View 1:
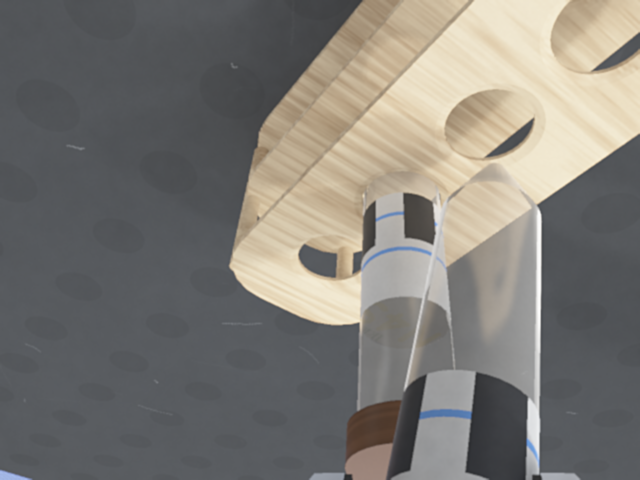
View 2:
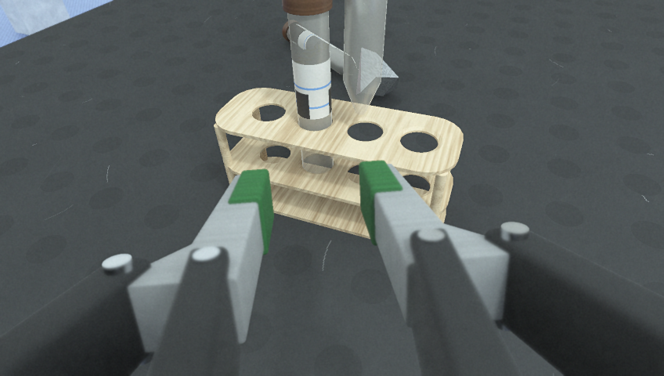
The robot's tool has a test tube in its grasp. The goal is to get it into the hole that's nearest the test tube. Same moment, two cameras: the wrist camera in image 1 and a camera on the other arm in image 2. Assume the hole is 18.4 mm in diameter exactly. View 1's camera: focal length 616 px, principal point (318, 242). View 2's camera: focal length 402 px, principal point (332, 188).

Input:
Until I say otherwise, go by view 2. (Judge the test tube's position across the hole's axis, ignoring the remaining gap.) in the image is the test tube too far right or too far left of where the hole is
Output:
too far left
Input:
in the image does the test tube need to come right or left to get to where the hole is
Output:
right
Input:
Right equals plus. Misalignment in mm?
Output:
-3 mm
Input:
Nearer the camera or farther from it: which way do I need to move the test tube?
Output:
Farther from it.
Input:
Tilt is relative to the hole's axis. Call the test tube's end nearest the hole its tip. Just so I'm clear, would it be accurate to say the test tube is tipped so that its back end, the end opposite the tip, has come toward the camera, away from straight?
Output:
No
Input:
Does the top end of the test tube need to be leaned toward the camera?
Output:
Yes
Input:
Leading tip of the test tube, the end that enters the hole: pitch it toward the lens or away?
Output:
Away
